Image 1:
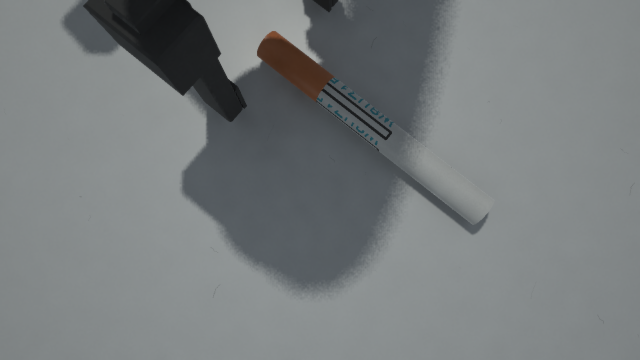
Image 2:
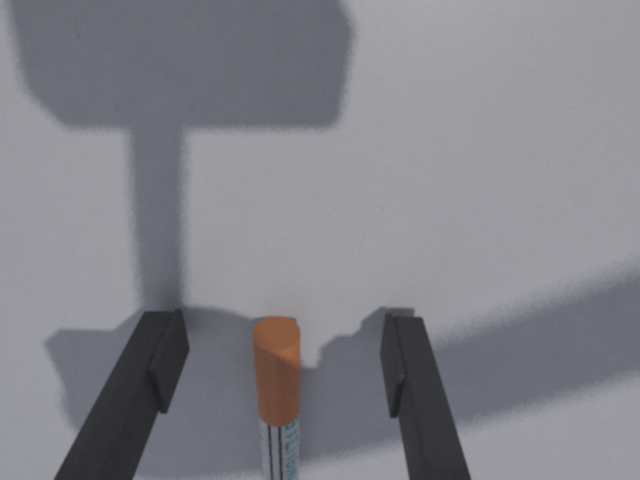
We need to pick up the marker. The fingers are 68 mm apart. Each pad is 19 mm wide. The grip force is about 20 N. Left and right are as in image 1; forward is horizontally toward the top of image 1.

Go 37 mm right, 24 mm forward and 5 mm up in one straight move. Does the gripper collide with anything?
Yes.
